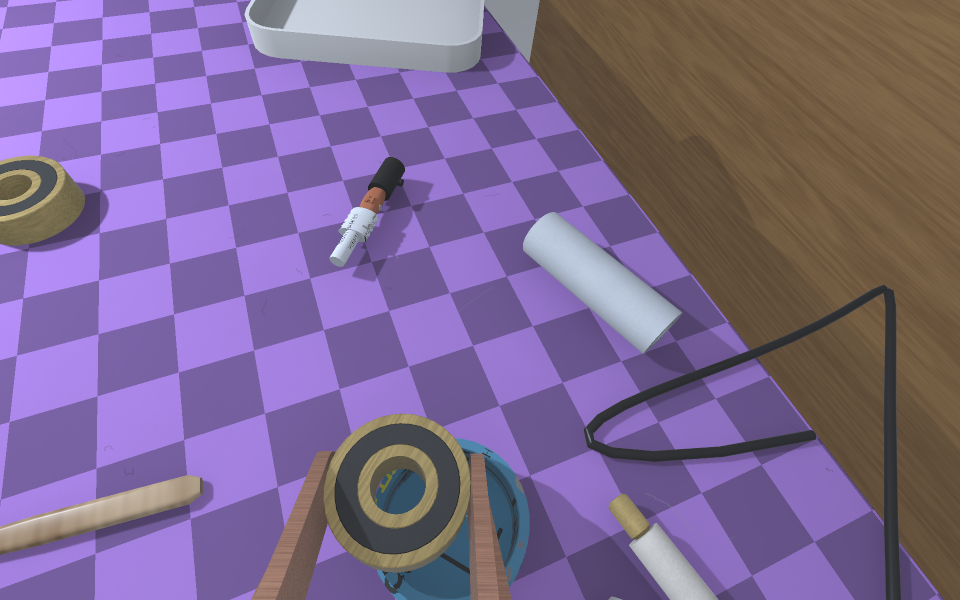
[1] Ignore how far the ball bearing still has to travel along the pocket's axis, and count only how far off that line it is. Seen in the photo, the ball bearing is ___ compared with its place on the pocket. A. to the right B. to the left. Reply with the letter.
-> B
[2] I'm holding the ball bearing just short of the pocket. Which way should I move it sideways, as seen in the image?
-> Right.
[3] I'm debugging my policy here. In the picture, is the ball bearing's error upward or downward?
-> Upward
